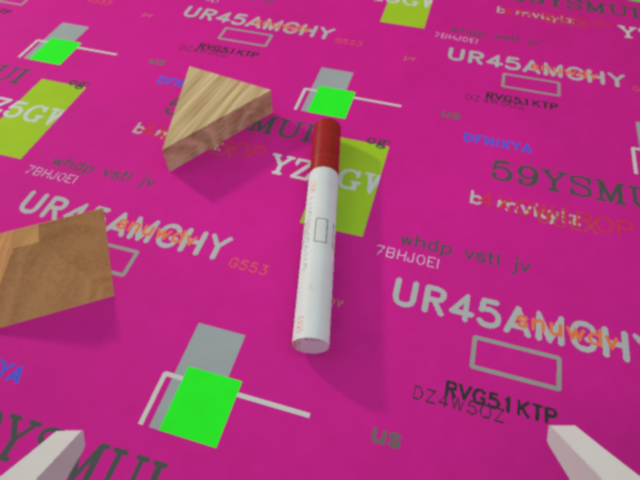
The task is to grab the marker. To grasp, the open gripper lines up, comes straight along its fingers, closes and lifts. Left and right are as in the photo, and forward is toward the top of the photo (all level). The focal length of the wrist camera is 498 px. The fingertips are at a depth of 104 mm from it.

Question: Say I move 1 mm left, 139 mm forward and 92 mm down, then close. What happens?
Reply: It's held firmly, and lifts cleanly.

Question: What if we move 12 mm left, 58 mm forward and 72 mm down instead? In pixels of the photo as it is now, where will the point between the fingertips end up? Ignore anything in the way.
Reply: (288, 335)

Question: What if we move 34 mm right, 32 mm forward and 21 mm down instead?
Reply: (439, 337)
